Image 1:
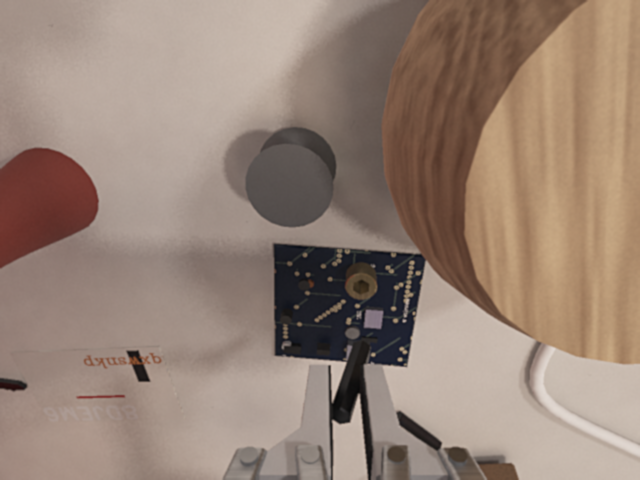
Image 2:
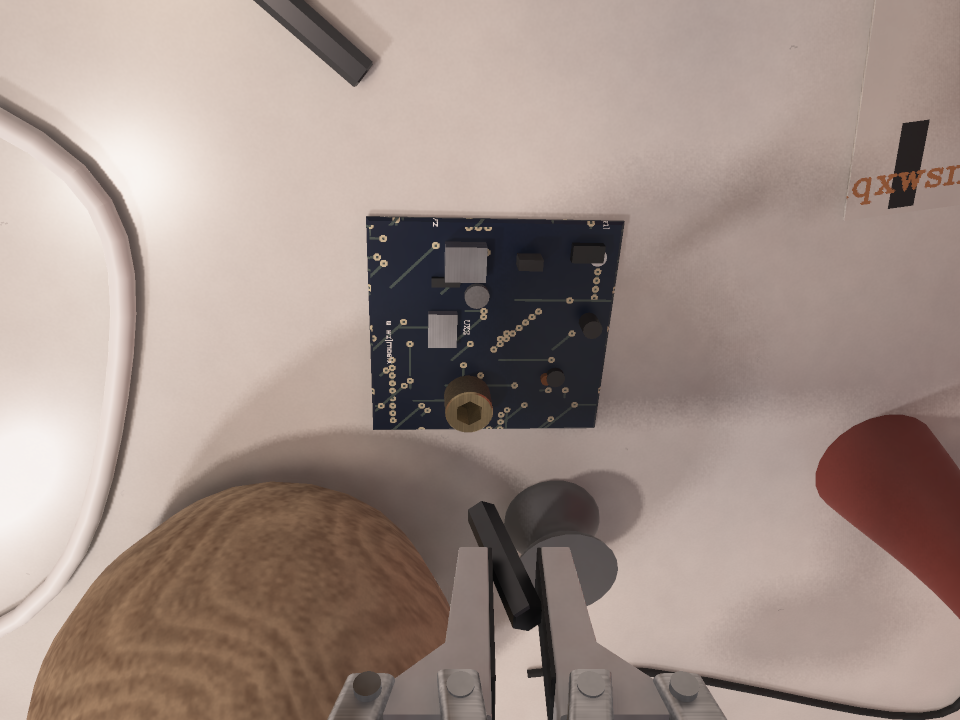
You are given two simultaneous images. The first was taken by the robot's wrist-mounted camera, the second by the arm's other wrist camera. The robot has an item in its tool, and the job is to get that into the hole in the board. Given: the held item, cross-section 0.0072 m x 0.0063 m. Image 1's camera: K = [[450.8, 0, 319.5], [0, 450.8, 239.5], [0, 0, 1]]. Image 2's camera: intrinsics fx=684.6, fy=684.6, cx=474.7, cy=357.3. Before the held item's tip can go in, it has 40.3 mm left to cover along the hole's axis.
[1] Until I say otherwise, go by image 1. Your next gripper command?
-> Tilt the item's rear end 12° to the right, pivoting on its tip. Turn it 2° clockwise, as seen from its rear end. Shift the item 1 mm further from the camera. Then guide it straight in.
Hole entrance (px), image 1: x=361, y=287
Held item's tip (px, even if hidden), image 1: x=362, y=347
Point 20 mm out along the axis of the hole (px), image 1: x=361, y=315
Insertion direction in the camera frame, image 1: [0.08, -0.46, 0.88]
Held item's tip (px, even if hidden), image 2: x=480, y=511
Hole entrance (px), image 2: x=469, y=413
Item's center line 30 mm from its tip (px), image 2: x=525, y=611
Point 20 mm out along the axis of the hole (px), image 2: x=474, y=455
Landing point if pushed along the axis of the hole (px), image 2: x=468, y=416
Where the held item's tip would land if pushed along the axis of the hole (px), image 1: x=361, y=284
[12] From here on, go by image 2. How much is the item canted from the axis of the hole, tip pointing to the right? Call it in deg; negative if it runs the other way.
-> -12
